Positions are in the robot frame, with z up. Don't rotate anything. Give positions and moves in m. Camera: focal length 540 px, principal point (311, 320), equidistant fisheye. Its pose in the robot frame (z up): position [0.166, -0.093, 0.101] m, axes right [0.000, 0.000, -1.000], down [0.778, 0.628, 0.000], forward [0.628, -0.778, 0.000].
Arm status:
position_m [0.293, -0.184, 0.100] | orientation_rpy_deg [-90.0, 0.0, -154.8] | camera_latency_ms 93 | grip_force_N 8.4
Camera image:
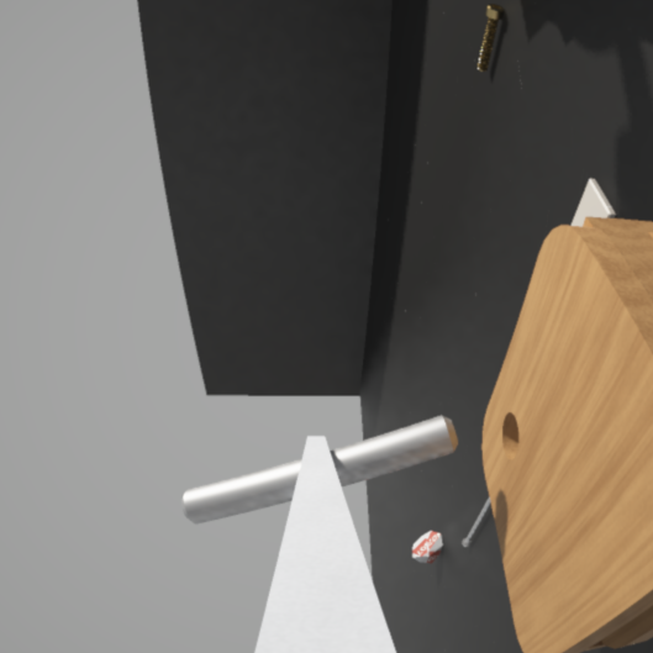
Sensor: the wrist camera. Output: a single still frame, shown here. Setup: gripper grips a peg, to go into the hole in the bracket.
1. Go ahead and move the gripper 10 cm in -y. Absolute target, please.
[0.293, -0.284, 0.100]
